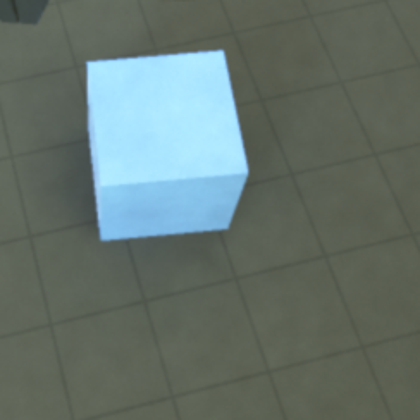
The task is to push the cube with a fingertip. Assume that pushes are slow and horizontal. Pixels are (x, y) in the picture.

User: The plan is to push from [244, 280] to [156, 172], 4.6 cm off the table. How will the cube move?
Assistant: It slides, and turns clockwise by about 15° (seen from above).
